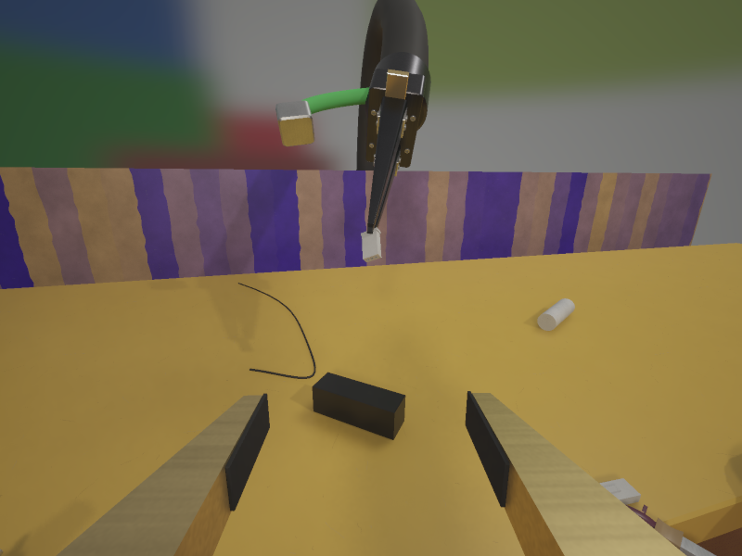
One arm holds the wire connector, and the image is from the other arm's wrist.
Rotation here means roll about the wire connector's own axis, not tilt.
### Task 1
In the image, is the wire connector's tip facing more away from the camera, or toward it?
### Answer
toward
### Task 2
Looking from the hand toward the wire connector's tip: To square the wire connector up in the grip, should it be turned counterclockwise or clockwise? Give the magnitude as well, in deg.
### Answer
counterclockwise, 31.3°
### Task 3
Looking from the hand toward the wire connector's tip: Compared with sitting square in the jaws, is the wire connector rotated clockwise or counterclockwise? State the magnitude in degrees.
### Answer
clockwise, 31.3°
